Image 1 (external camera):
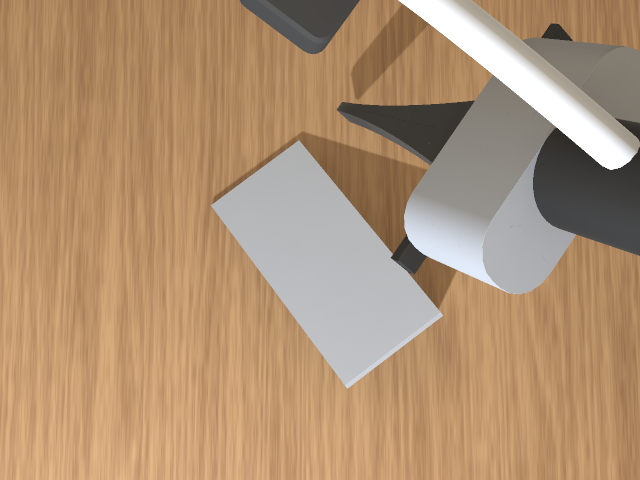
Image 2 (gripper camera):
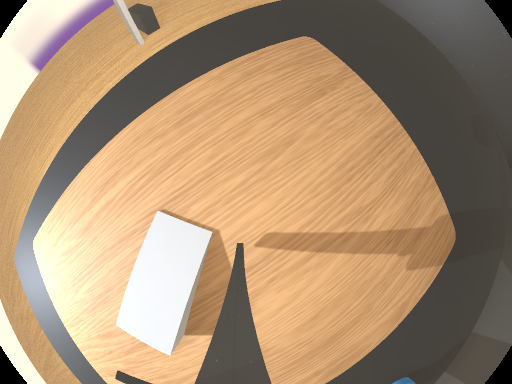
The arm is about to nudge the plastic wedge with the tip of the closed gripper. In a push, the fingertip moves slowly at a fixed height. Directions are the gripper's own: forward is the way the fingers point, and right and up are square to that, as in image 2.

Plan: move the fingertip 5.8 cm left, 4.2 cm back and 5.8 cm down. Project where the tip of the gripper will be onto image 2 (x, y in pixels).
(180, 317)

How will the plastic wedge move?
It slides, and turns clockwise by about 5° (seen from above).

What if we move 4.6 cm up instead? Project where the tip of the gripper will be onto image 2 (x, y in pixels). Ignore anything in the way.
(237, 197)
